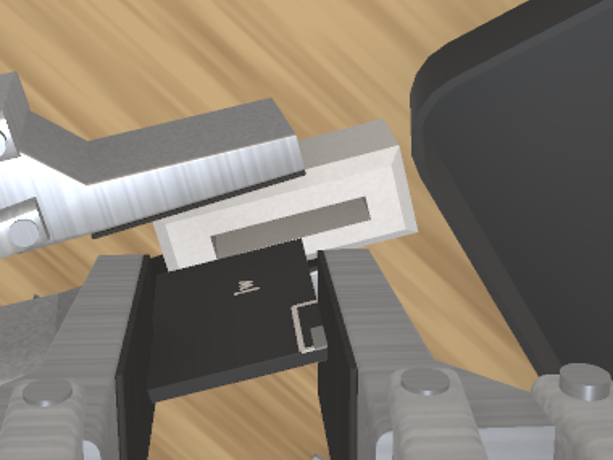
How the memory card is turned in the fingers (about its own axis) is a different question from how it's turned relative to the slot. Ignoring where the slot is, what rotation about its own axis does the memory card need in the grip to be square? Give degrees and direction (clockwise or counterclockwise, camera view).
13.3° clockwise
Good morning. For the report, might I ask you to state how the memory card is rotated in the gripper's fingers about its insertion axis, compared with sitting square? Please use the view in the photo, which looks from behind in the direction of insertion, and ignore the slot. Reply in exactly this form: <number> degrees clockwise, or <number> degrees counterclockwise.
13.3 degrees counterclockwise
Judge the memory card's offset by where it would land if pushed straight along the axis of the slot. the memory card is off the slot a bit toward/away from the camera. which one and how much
away, 1.9 mm
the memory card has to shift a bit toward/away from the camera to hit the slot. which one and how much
toward, 1.9 mm
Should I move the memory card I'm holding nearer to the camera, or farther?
I should move it nearer.
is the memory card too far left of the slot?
yes
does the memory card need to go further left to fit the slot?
no
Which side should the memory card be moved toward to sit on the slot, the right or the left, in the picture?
right
